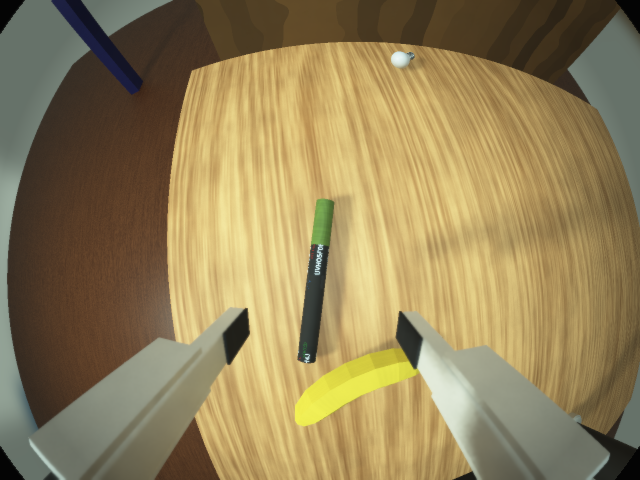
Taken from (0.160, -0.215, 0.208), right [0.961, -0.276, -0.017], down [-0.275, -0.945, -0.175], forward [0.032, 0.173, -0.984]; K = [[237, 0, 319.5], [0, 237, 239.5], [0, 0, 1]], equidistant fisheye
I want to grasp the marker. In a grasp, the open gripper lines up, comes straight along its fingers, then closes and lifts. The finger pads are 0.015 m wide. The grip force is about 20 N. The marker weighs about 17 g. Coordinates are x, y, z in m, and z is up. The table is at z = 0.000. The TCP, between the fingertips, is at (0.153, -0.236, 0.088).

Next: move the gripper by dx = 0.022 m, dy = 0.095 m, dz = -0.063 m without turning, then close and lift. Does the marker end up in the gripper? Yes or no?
No
